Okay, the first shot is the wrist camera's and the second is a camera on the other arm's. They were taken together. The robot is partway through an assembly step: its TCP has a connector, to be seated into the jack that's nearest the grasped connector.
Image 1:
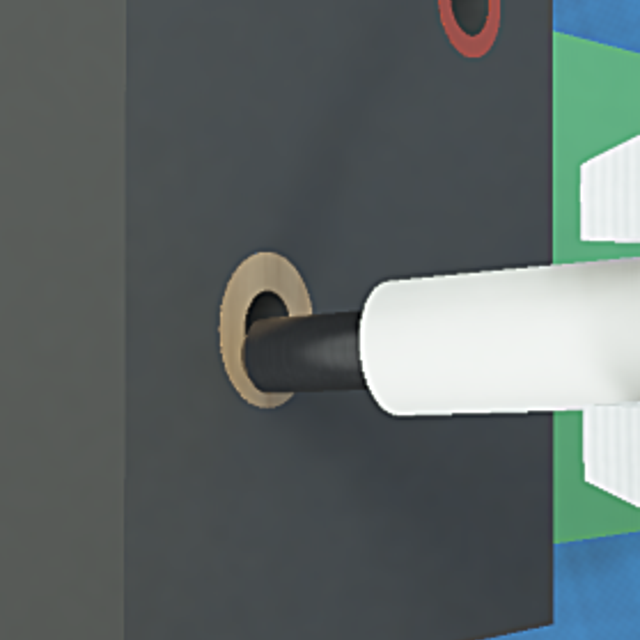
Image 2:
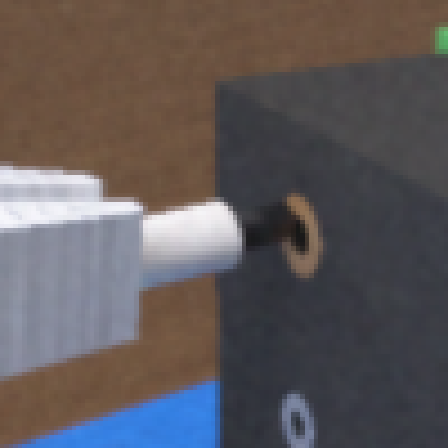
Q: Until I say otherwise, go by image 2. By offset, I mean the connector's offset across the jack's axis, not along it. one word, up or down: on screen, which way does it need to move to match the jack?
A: down
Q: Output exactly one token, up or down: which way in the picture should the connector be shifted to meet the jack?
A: down
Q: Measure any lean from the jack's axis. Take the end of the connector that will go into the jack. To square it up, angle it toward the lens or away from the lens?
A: Toward the lens
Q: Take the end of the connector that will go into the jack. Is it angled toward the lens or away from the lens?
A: Away from the lens
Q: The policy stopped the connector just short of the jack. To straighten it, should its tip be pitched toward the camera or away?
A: Its tip should be pitched toward the camera.
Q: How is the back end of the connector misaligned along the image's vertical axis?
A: Tilted down
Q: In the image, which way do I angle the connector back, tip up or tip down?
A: Tip down
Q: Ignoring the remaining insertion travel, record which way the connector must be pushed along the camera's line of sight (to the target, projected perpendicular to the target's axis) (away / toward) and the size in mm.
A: Toward, 1.2 mm
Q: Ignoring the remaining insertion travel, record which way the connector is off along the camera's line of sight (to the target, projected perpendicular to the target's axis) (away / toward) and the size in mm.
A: Away, 1.2 mm
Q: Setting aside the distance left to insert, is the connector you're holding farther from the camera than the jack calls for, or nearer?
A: Farther
